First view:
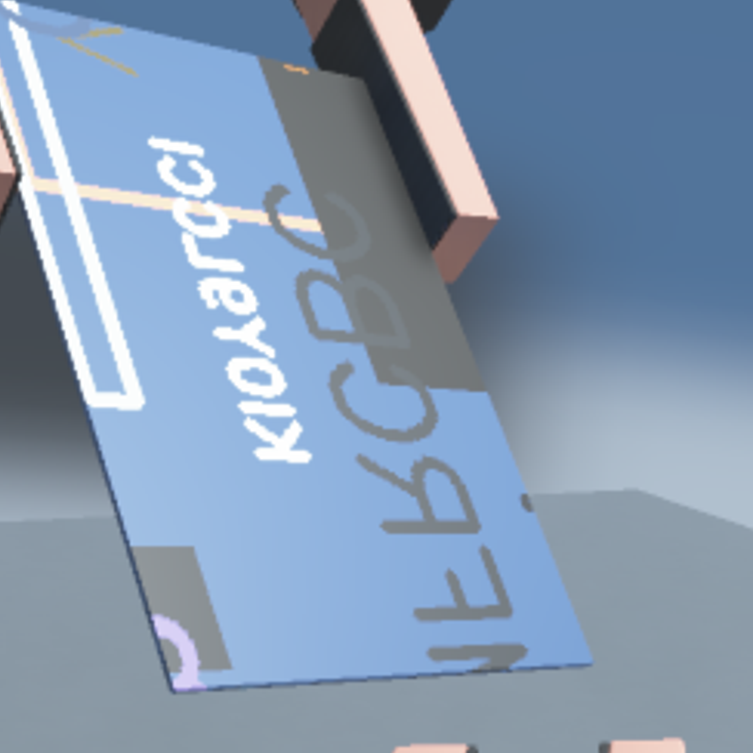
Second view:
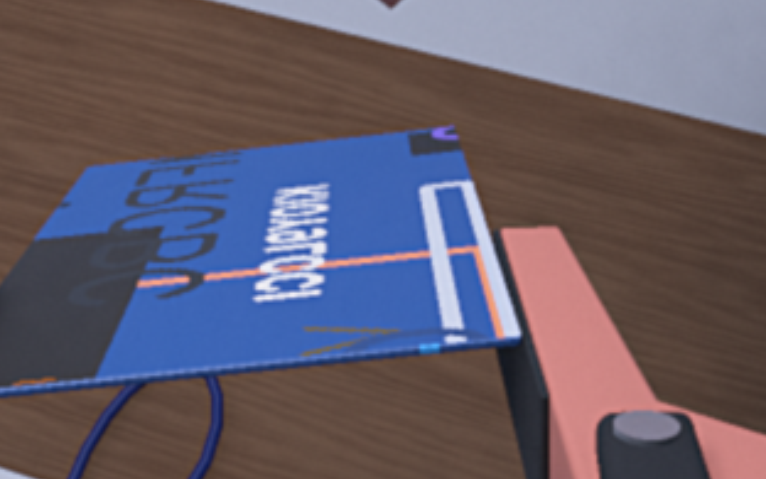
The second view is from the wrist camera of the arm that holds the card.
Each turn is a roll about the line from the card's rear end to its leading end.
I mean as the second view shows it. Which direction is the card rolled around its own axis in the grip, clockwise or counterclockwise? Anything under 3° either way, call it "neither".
counterclockwise
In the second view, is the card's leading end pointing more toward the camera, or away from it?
away
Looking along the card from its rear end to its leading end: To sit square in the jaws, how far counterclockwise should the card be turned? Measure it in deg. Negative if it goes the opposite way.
-5
